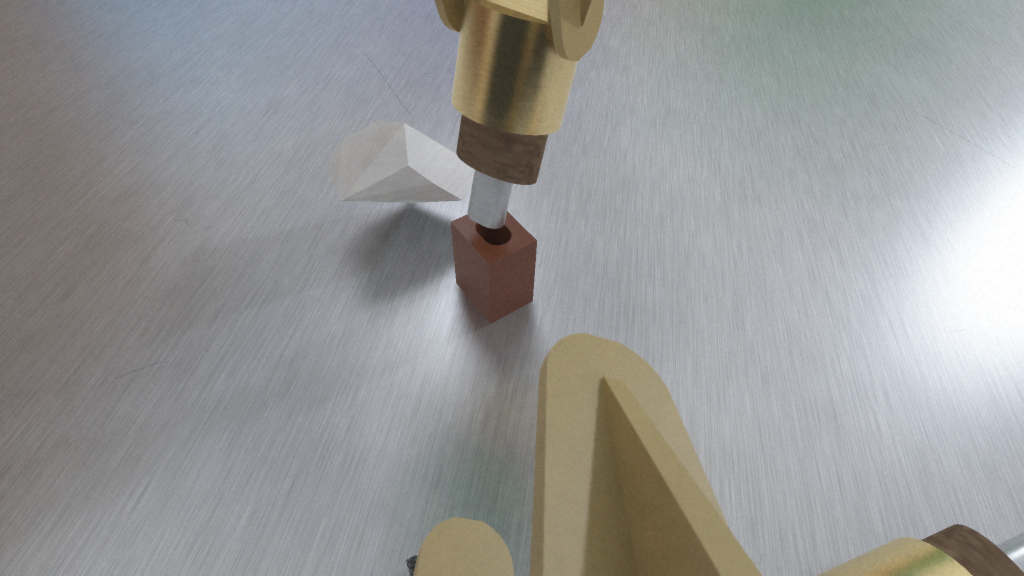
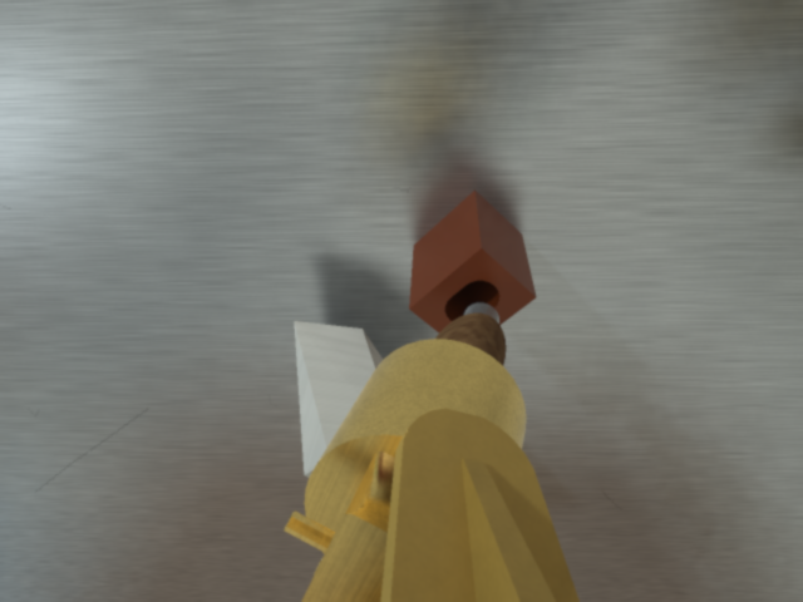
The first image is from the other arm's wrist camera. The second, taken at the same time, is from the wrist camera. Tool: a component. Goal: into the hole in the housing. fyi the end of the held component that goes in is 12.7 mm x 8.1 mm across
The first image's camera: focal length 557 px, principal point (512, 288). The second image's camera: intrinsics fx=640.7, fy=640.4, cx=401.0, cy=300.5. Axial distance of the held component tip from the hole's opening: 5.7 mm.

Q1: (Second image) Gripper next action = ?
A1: Tilt the component's tail end 12° to the right and 9° away from the viewer, pivoting on its tip. Roll it 23° clockwise, as seen from its tail end. Move the component 0.9 mm to the left and 2.3 mm toward the viewer. Then guide it straight in.
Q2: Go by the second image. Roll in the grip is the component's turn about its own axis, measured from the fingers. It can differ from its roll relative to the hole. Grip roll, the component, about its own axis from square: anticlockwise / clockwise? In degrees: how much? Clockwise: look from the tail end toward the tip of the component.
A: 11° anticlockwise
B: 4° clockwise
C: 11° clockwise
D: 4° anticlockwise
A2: D
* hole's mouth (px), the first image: (493, 231)
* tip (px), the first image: (485, 219)
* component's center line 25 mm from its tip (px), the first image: (499, 146)
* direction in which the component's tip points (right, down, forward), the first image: [-0.19, 0.78, 0.60]
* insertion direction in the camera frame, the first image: [-0.02, 0.65, 0.76]
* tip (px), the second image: (477, 325)
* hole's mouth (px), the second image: (472, 303)
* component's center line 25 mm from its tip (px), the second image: (454, 384)
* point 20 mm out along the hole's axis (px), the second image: (476, 357)
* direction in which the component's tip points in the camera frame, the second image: [0.28, -0.42, 0.86]
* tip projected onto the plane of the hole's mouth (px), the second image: (476, 311)
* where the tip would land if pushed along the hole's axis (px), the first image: (486, 232)
